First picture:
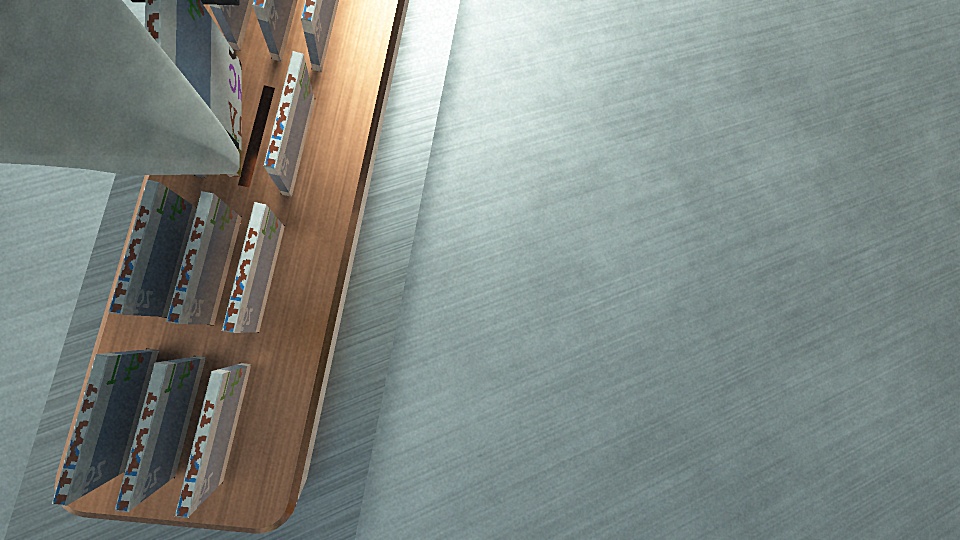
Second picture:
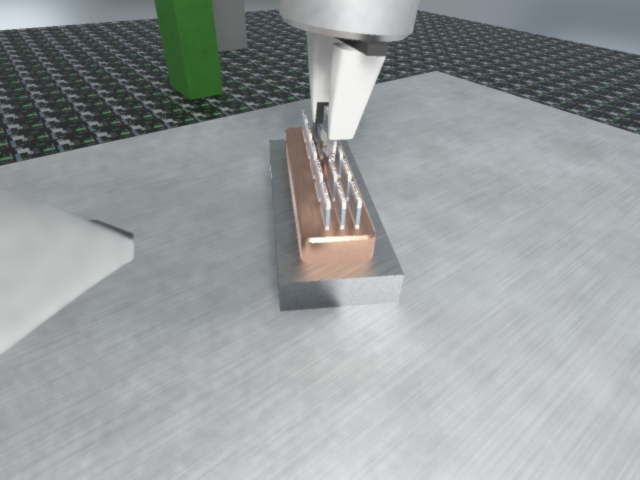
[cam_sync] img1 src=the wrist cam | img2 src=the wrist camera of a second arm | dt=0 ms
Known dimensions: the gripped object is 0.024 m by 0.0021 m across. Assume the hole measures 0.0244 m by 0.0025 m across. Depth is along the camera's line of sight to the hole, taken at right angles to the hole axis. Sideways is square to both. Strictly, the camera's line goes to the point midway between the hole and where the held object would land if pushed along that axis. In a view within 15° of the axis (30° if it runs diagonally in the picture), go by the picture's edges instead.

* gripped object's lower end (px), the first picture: (236, 119)
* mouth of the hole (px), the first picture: (256, 135)
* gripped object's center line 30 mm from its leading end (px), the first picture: (159, 30)
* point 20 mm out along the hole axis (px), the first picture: (232, 94)
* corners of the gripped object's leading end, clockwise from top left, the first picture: (231, 63), (241, 63), (241, 177), (230, 177)
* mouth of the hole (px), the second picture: (325, 170)
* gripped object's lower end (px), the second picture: (326, 154)
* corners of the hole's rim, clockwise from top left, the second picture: (321, 162), (324, 162), (329, 178), (325, 178)
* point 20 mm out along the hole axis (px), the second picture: (326, 145)
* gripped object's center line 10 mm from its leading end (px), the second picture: (328, 141)
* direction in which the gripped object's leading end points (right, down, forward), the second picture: [-0.11, 0.80, 0.58]
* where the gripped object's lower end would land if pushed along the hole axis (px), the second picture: (326, 169)
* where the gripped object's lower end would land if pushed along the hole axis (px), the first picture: (250, 142)
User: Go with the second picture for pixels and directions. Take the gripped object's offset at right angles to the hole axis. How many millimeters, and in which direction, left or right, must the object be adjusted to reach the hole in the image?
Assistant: 0.6 mm, left
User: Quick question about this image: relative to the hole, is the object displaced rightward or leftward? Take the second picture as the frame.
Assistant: It's displaced rightward.
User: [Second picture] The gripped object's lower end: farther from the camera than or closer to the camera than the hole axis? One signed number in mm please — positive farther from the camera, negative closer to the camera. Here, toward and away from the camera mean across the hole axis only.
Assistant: 1.9
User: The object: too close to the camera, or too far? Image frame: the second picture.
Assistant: Too far
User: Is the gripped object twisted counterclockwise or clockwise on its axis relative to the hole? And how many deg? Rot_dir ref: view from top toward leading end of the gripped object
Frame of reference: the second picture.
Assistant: counterclockwise, 13°
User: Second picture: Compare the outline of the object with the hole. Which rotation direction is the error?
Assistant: Counterclockwise
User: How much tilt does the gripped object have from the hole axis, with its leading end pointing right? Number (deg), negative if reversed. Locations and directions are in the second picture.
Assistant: -4
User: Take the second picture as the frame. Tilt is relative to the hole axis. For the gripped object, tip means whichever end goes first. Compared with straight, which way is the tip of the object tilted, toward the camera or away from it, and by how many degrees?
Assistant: Toward the camera, 2°
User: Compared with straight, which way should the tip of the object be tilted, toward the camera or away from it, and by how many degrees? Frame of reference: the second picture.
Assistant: Away from the camera, 2°
